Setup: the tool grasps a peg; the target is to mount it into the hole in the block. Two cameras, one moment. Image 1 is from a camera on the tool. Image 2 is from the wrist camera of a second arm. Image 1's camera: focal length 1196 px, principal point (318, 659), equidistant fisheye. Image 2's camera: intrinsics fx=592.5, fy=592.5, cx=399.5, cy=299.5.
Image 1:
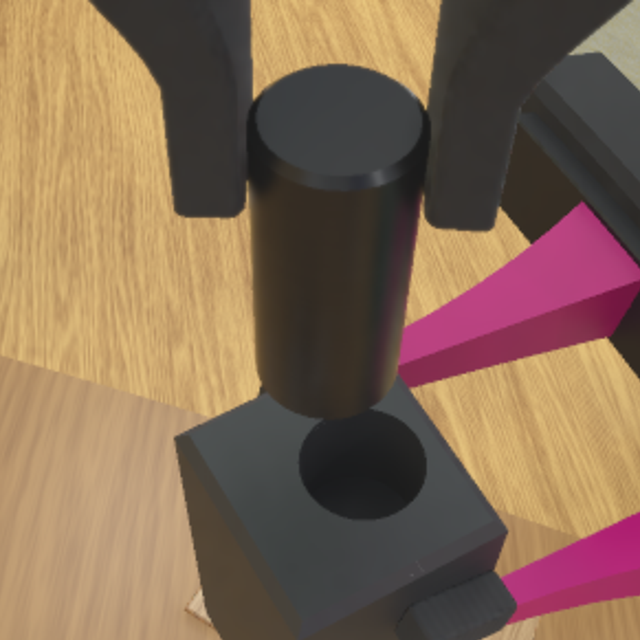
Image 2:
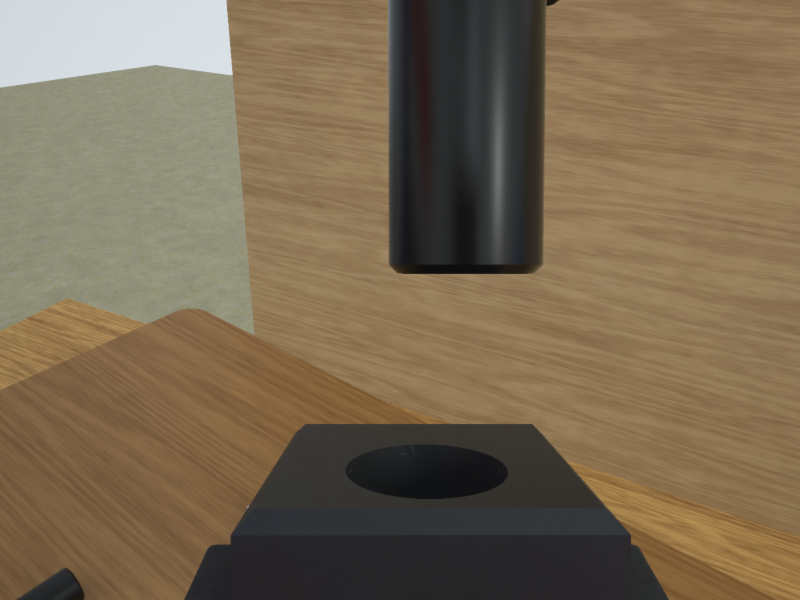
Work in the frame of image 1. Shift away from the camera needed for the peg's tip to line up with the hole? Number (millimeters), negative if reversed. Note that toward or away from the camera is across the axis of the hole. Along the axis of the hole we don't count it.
-1.7
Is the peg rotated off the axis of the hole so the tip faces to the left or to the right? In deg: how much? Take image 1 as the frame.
0°
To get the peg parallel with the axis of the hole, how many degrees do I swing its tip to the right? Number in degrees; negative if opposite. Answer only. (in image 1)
0
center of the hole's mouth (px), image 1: (362, 463)
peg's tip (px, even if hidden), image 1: (326, 363)
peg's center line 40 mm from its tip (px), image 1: (338, 131)
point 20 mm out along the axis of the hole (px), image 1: (371, 383)
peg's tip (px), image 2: (464, 273)
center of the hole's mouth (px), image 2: (426, 468)
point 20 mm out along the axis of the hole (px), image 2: (426, 284)
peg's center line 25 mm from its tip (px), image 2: (465, 48)
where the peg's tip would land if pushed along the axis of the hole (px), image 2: (463, 457)
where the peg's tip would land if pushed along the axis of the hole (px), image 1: (323, 449)
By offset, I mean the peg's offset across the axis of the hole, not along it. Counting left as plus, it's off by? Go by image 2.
-4.2 mm
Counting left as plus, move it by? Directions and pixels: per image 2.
4.2 mm
